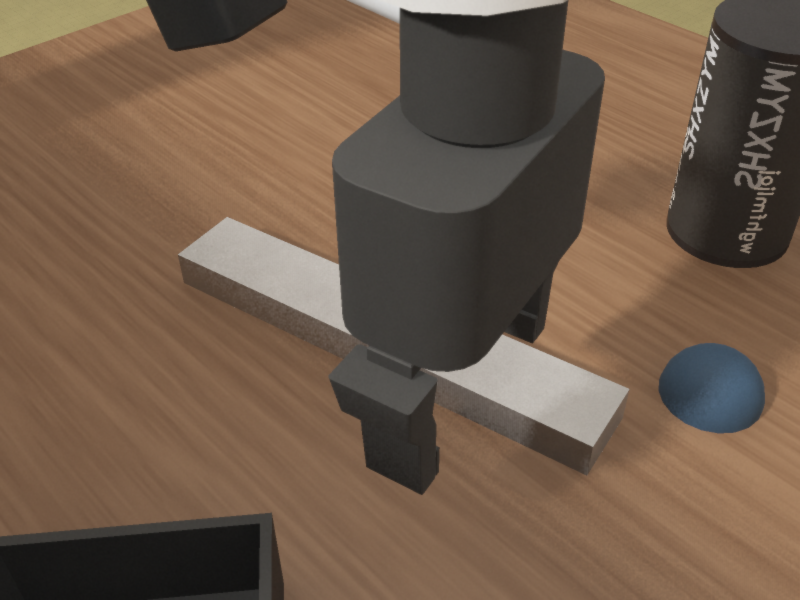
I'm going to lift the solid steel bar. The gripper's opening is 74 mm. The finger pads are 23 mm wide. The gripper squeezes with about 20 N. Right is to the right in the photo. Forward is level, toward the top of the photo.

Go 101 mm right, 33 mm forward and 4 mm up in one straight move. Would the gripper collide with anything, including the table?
No
